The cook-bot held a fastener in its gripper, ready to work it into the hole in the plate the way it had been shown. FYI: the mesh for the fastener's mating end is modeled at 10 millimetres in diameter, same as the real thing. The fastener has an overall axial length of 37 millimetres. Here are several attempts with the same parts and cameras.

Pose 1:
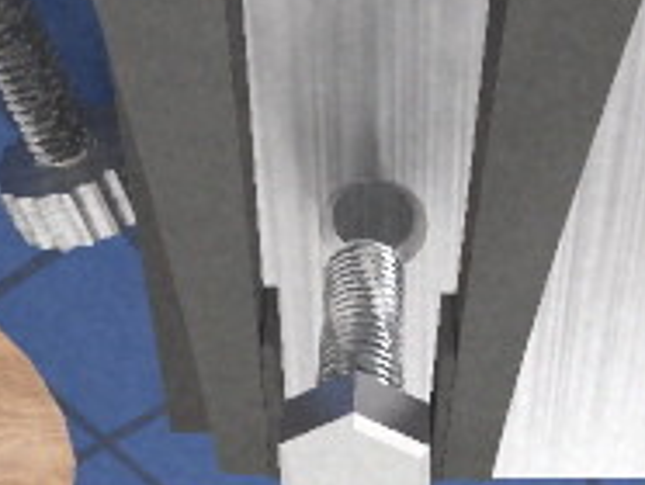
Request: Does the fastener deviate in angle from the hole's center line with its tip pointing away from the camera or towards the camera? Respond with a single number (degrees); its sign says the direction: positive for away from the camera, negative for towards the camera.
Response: 0

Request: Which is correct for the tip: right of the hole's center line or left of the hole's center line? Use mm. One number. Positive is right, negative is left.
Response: -1
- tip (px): (365, 272)

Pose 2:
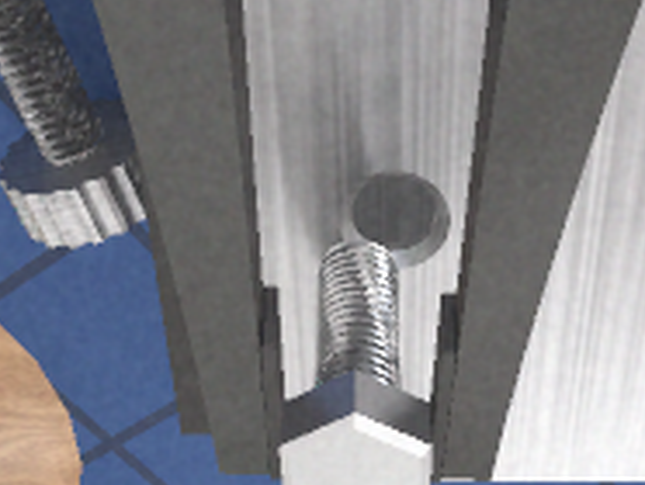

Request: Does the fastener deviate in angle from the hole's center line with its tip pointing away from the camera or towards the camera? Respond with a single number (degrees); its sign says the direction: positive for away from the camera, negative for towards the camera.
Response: 0

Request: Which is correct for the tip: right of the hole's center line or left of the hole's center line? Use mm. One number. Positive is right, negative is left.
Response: -4
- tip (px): (358, 271)

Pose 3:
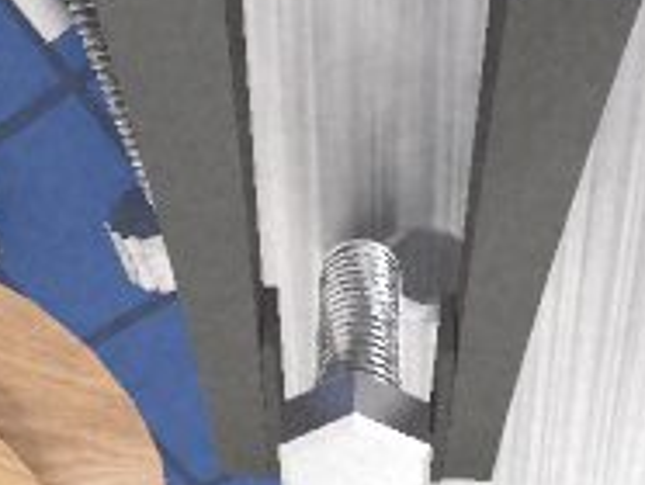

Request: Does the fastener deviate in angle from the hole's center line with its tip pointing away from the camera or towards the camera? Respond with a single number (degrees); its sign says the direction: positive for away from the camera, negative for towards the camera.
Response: -2

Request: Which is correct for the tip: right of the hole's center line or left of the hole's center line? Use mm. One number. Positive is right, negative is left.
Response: -8
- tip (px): (360, 271)

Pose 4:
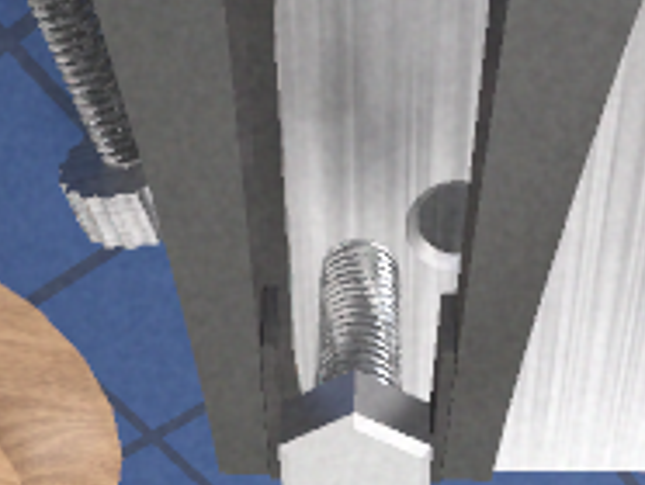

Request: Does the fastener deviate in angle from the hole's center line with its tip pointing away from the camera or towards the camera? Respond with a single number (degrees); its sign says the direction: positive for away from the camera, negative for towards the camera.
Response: 0

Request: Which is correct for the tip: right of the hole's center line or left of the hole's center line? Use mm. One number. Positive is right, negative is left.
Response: -12
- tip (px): (360, 271)
